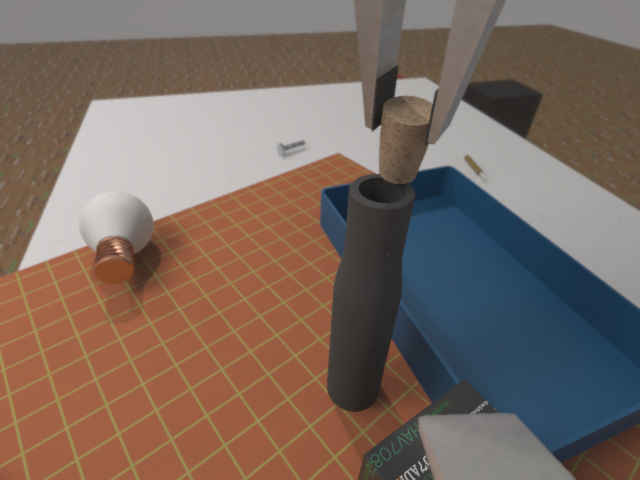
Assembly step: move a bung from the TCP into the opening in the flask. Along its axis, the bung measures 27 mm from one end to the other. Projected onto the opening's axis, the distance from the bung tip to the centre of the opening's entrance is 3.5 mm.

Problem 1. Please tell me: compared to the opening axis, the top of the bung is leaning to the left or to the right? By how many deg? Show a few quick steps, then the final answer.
Leading end at (397, 171)
20 mm back along its center line: (406, 127)
If it were straight, that would be at (405, 123)
The difference has a component of 1.4 px to the right
At about 2.82 px/mm, that's 1.4 / 2.82 = 0.5 mm
Its top leans asin(0.5 / 20) = 1° that way, so its leading end points to the left
So: 1 degree right
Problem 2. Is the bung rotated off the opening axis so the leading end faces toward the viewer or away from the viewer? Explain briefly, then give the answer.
Leading end at (397, 171)
20 mm back along its center line: (406, 127)
If it were straight, that would be at (405, 123)
The difference has a component of 3.8 px toward the viewer
At about 1.09 px/mm, that's 3.8 / 1.09 = 3.5 mm
Its top leans asin(3.5 / 20) = 10° that way, so its leading end points away from the viewer
So: Away
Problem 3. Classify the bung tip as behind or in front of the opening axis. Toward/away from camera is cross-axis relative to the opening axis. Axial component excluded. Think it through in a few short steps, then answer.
Leading end at (397, 171), opening at (382, 189)
Gap along the axis ≈ 3.5 mm
Pushed straight in, it lands at (396, 179)
Its miss has a component of 12.2 px away from the viewer
Scale that way ≈ 1.3 px/mm
Offset = 12.2 / 1.3 = 9.4 mm
So: Behind
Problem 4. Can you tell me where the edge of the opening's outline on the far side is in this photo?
(384, 178)
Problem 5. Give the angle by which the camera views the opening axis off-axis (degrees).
59
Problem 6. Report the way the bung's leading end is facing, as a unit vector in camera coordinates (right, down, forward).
[-0.01, 0.65, 0.76]
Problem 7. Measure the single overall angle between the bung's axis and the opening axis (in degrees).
10
